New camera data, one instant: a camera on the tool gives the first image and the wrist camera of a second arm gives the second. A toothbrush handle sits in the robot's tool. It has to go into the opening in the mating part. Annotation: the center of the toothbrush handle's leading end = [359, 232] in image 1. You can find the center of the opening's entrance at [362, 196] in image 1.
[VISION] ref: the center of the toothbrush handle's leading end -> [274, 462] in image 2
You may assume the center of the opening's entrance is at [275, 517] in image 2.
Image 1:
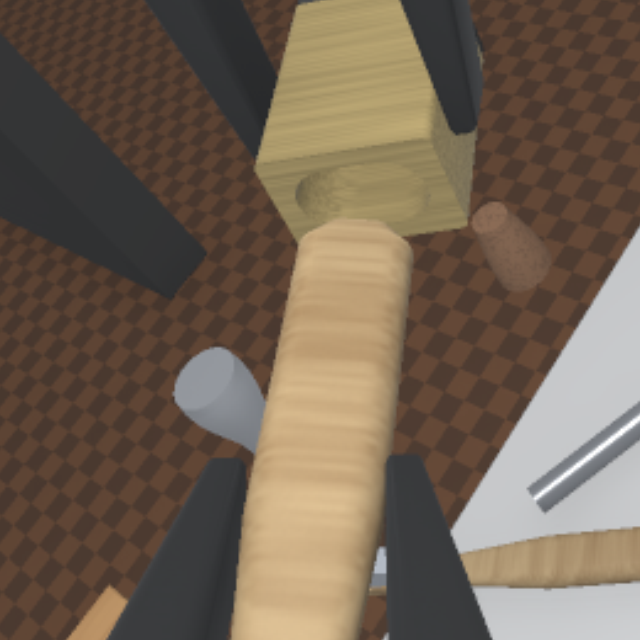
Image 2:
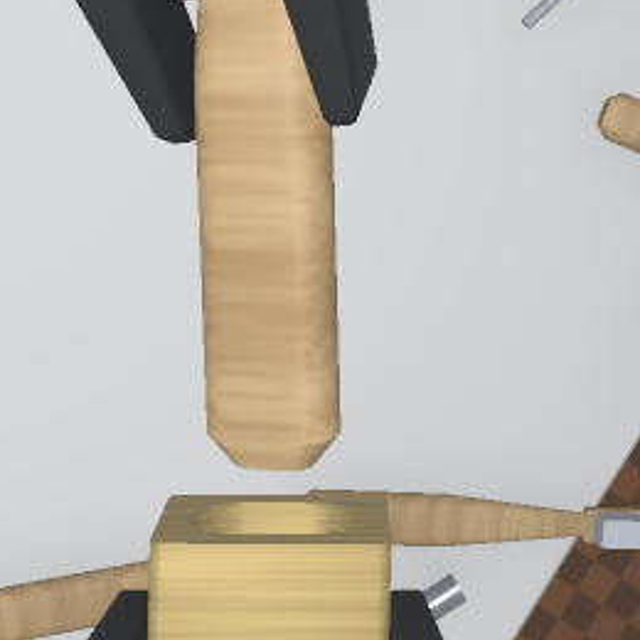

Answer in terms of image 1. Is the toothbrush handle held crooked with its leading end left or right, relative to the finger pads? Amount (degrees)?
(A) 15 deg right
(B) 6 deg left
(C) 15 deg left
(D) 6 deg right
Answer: D
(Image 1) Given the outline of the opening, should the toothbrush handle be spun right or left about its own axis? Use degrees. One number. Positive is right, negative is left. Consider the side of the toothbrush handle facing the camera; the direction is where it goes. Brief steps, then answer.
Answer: Across its leading end, its midline runs from [325, 230] to [392, 234]
Matched to the opening, that would run from [327, 238] to [390, 226]
So it's rolled about 19° right
Final answer: -19
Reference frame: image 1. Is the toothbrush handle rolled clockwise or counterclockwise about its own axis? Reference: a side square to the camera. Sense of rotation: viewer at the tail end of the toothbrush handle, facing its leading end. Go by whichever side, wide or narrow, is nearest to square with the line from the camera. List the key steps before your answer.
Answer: Across its leading end, its midline runs from [325, 230] to [392, 234]
Square to the camera, that would run from [325, 227] to [392, 237]
So it's rolled about 7° counterclockwise
Final answer: Counterclockwise
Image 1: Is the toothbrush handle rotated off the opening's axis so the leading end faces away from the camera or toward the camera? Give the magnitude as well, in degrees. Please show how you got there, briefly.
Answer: Leading end at [359, 232]
50 mm back along its center line: [310, 541]
If it were straight, that would be at [302, 561]
The difference has a component of 19.8 px toward the camera
At about 4.01 px/mm, that's 19.8 / 4.01 = 4.9 mm
Its tail end leans asin(4.9 / 50) = 6° that way, so its leading end points away from the camera
Final answer: 6 deg away
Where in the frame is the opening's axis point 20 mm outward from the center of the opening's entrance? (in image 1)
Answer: [343, 305]
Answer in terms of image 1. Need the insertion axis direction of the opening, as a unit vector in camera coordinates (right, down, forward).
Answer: [0.08, -0.65, 0.75]
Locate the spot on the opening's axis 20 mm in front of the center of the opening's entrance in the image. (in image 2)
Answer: [279, 354]
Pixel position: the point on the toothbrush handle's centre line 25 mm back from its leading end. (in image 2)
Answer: [268, 261]
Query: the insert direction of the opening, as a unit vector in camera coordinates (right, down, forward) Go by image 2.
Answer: [-0.03, 1.00, 0.01]
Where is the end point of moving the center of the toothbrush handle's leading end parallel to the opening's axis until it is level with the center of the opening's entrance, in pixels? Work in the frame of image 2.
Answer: [273, 516]
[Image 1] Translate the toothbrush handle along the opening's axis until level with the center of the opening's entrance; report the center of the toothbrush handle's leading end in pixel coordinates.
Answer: [365, 198]
